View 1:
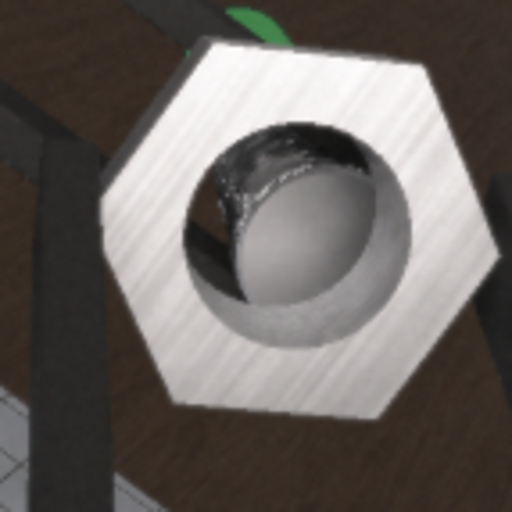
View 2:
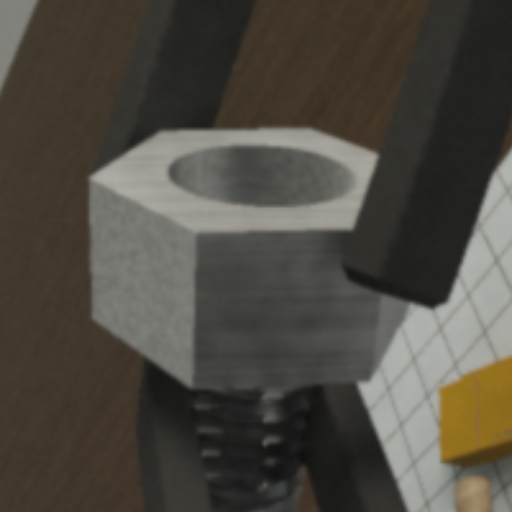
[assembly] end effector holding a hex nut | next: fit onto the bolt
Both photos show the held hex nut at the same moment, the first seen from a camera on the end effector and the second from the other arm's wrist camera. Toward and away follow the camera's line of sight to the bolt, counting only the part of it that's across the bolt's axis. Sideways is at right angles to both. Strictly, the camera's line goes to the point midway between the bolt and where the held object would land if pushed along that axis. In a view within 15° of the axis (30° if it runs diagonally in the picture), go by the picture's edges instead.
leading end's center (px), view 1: (275, 206)
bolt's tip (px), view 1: (327, 257)
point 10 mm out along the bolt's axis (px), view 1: (337, 280)
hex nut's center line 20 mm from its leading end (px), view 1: (298, 236)
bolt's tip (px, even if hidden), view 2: (251, 329)
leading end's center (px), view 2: (255, 315)
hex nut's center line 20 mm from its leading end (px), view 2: (262, 176)
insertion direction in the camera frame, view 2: [-0.06, 0.88, 0.47]
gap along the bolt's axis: 7 mm
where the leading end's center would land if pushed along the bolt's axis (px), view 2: (248, 363)
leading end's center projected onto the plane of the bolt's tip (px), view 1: (269, 191)

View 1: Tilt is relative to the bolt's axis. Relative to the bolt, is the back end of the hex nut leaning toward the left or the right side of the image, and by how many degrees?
Toward the right side, 3 degrees

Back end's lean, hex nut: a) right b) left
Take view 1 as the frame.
a

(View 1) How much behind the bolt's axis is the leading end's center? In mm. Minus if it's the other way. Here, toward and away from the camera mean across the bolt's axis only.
-11

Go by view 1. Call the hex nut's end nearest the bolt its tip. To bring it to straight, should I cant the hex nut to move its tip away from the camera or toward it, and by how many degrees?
Tip toward the camera, 4°
